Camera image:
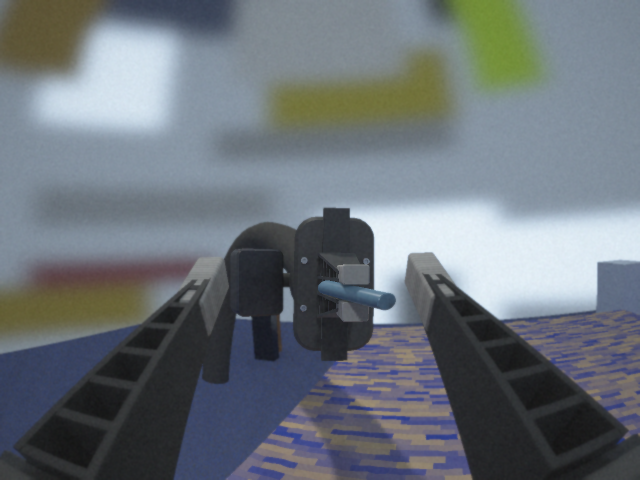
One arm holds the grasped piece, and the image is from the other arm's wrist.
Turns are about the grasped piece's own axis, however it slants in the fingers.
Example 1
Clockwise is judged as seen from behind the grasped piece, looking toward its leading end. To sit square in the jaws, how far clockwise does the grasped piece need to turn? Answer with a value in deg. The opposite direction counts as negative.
-5
